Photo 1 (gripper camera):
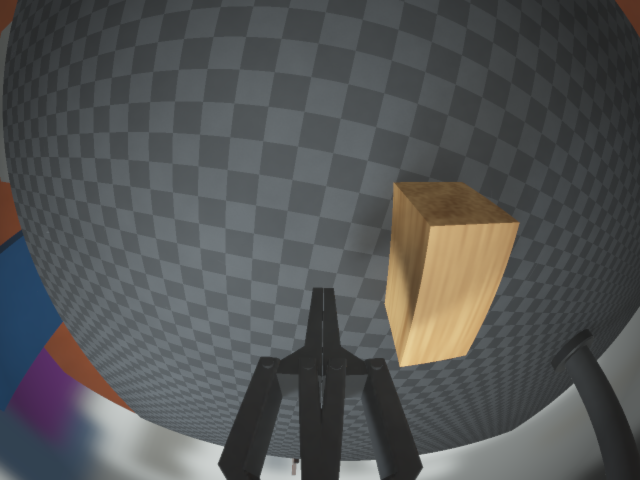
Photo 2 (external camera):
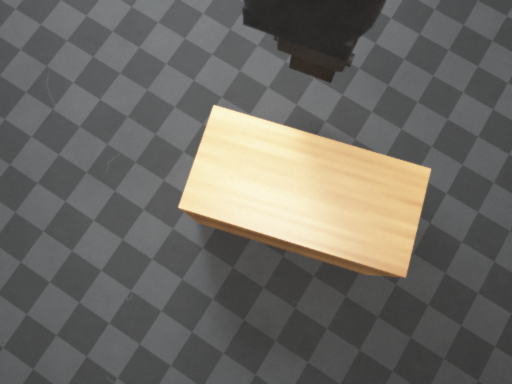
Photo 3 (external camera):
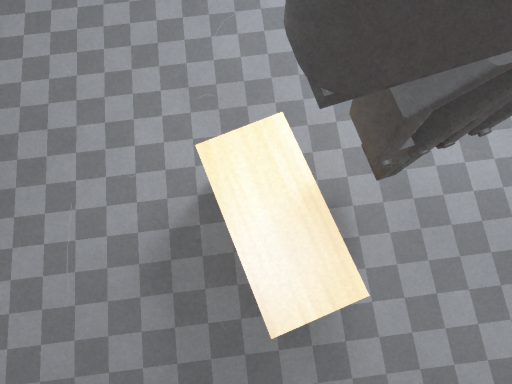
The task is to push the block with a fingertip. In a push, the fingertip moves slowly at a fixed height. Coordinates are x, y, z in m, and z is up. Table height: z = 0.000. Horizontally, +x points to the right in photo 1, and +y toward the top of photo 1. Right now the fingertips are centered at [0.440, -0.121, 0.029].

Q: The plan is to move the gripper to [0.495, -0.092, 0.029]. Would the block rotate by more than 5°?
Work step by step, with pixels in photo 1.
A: The push goes from [323, 302] to [432, 257].
In photo 1, it goes mostly right.
The center of mass is at [437, 275].
The push's line passes above the center of mass.
Pushing right, above the center of mass, turns it clockwise.
Answer: Yes.

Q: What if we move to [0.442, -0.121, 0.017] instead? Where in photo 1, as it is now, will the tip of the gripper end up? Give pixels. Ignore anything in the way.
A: [326, 288]

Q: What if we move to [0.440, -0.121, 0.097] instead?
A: [321, 425]

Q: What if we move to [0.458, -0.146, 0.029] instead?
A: [352, 331]

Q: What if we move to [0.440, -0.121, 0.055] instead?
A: [322, 340]

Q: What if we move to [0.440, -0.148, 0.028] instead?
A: [322, 332]

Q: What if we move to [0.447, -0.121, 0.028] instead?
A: [335, 300]
